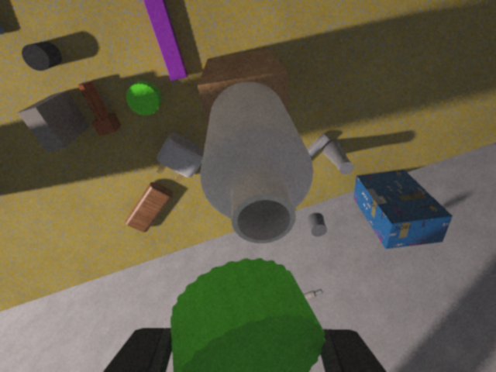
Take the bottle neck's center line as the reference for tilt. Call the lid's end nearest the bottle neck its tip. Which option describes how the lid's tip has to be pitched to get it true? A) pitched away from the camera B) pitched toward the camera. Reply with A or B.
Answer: B

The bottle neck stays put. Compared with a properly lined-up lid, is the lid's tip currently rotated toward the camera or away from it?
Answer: The tip is rotated 3° away from the camera.

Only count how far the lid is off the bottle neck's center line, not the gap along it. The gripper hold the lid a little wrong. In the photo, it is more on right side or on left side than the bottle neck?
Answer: Left side

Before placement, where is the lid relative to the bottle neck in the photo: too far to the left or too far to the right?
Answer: It's too far to the left.

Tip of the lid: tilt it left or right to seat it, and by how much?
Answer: Right by 14°

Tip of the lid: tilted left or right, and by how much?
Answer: Left by 14°

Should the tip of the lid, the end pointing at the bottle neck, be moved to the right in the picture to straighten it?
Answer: Yes

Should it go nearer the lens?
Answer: No

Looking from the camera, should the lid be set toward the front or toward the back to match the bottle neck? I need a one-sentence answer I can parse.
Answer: It should be set toward the back.

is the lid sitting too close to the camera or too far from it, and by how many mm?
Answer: too close to the camera, 9.8 mm
